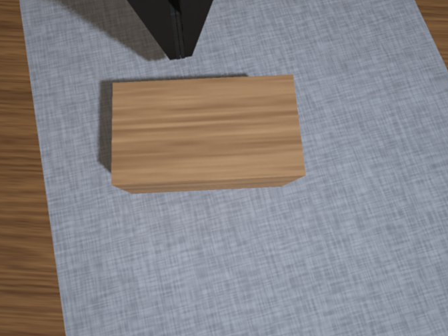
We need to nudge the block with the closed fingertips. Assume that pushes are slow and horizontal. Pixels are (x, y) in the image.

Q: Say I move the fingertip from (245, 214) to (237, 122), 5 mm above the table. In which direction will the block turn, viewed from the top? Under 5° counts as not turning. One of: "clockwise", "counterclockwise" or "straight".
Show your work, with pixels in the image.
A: In the image, it goes mostly up.
The center of mass is at (205, 139). Projected to the push's height, it's at (204, 147).
The push's line passes right of the center of mass.
Pushing up, right of the center of mass, turns it counterclockwise.
Answer: counterclockwise
